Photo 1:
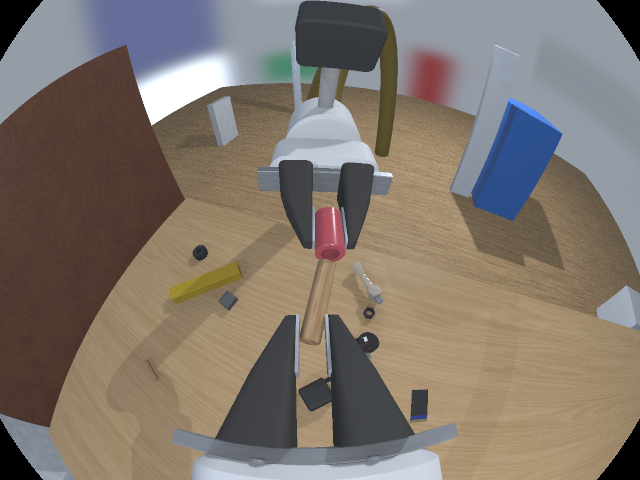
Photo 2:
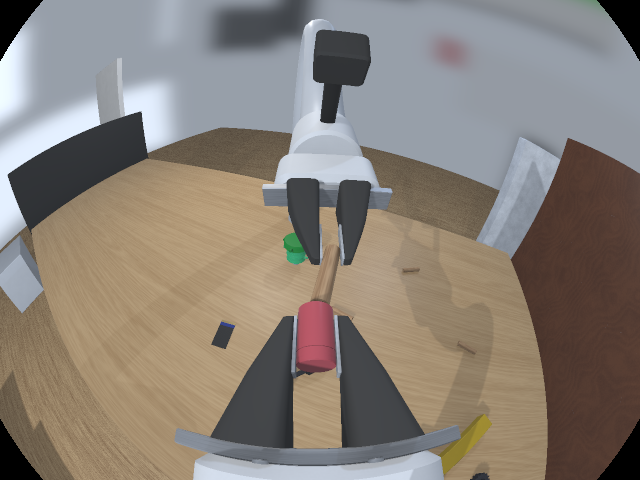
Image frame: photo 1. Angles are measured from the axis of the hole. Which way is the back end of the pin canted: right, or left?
It's canted left.

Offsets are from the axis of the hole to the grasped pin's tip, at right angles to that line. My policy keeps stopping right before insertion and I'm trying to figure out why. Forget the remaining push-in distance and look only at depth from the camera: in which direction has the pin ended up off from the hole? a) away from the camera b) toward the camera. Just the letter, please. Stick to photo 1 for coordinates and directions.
a

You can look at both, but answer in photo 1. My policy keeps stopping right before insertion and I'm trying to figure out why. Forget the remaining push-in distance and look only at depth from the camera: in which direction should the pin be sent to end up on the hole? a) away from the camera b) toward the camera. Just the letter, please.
b

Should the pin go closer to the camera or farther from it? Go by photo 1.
Closer

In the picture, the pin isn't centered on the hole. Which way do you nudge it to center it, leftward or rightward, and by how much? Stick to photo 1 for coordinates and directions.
Rightward, 2.1 mm

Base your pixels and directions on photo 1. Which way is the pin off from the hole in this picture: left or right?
left
